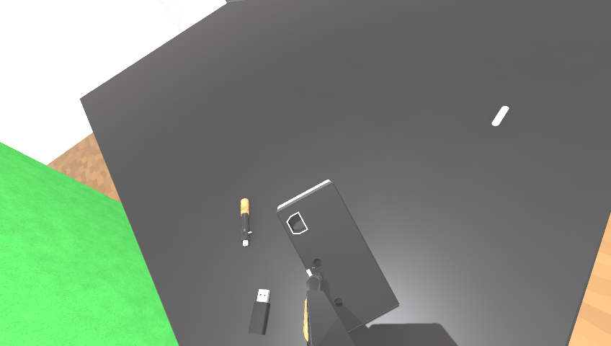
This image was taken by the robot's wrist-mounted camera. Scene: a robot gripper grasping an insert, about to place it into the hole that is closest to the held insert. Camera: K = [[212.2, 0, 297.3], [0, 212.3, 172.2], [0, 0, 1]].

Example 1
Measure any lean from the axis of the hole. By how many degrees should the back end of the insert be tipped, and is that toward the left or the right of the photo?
3°, toward the right.
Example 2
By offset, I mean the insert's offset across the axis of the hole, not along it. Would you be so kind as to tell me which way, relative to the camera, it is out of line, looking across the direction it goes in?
Away from the camera
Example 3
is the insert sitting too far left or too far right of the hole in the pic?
too far left
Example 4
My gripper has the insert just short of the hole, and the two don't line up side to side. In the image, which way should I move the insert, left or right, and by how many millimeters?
Right, 4.7 mm
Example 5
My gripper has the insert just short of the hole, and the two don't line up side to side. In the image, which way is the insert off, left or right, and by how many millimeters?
Left, 4.7 mm
